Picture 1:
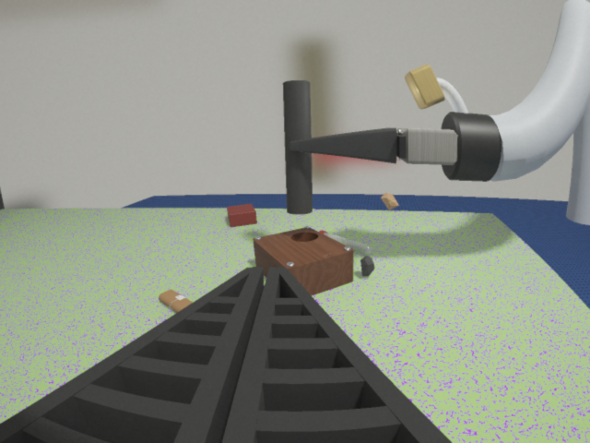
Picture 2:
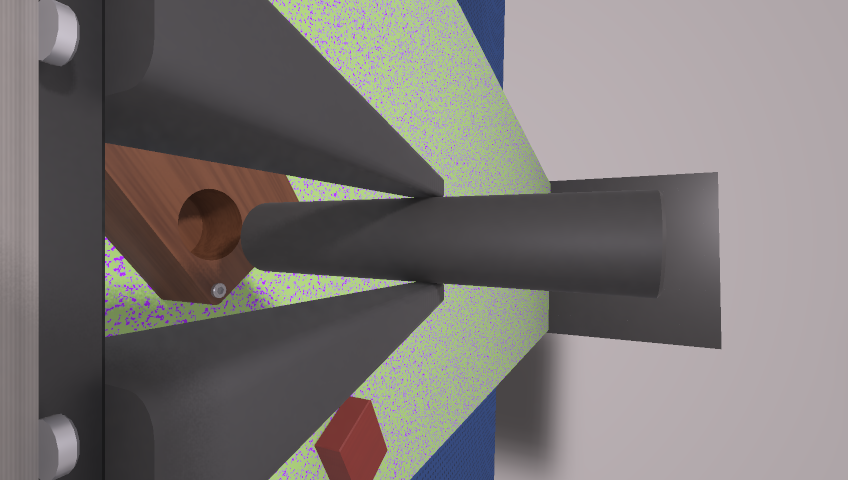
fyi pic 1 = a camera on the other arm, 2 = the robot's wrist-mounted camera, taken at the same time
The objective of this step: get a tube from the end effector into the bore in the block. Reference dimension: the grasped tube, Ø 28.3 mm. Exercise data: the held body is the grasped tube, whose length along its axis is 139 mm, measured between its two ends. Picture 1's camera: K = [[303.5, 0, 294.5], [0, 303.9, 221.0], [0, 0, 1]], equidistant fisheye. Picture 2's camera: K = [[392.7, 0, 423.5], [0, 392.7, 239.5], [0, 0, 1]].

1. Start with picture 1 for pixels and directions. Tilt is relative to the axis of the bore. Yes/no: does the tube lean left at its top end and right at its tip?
no
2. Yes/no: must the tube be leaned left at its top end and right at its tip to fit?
yes
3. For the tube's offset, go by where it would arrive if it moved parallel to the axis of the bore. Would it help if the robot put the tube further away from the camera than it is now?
No
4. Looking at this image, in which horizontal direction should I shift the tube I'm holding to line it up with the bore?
To the right.
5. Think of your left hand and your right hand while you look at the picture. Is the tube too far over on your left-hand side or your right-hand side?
It's too far over on the left-hand side.
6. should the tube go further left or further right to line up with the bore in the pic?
further right
